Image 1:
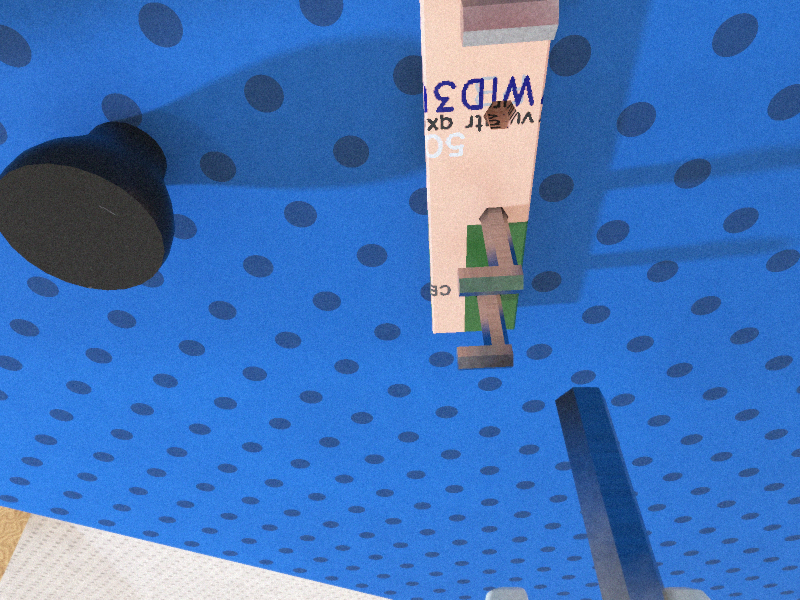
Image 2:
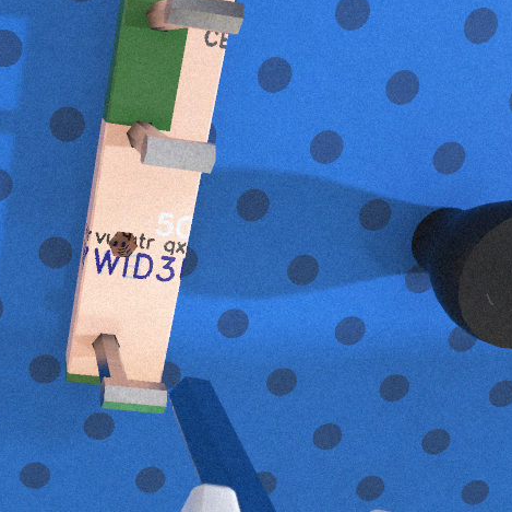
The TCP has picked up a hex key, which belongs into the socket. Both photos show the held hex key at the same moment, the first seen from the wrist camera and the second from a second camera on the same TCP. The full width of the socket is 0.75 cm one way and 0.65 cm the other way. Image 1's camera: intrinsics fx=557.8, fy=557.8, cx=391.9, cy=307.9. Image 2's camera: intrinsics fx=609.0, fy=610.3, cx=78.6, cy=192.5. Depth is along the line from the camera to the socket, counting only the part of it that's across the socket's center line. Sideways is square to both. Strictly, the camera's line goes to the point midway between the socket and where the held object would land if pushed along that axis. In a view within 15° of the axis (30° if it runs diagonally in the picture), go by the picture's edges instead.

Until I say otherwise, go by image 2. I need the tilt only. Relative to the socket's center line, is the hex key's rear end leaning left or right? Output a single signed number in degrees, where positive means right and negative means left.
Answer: 0
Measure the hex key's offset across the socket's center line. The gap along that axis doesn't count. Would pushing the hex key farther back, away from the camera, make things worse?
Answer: No
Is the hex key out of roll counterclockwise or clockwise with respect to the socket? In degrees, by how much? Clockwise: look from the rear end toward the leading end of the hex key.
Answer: clockwise, 4°
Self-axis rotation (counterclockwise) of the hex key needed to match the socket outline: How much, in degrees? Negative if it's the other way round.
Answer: 4
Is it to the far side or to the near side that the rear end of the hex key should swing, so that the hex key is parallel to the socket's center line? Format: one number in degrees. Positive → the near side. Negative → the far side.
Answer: 0
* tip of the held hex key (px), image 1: (579, 397)
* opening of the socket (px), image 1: (500, 115)
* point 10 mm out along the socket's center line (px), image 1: (507, 139)
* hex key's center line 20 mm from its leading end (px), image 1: (623, 557)
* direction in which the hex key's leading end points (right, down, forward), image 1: [0.00, -0.73, 0.69]
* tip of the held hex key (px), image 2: (191, 395)
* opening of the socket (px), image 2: (123, 244)
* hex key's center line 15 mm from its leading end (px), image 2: (224, 472)
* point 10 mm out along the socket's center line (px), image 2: (128, 258)
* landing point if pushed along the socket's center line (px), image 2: (120, 235)
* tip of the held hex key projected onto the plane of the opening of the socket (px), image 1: (504, 125)
